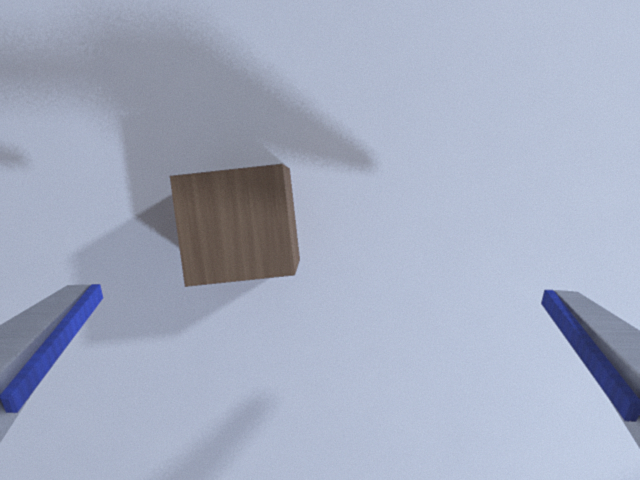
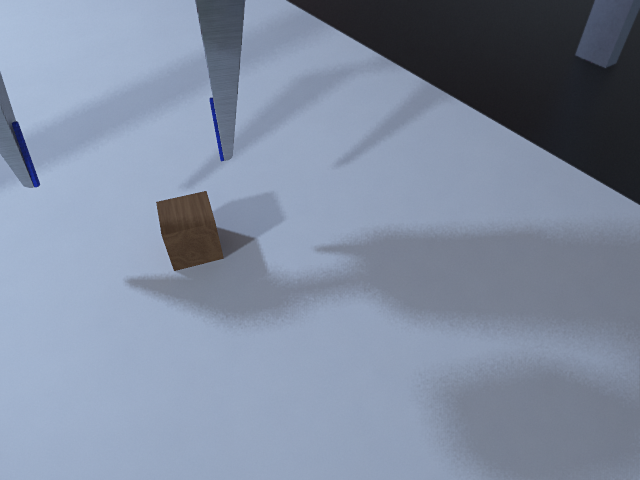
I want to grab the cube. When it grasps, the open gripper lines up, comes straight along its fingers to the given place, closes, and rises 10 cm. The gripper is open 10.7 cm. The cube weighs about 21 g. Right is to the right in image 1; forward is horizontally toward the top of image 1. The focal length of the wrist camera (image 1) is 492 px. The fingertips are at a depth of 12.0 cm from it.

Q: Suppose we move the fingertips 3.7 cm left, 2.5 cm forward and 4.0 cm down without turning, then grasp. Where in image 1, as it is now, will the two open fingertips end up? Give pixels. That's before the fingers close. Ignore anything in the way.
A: (37, 187) and (372, 191)

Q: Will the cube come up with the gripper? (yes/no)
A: yes
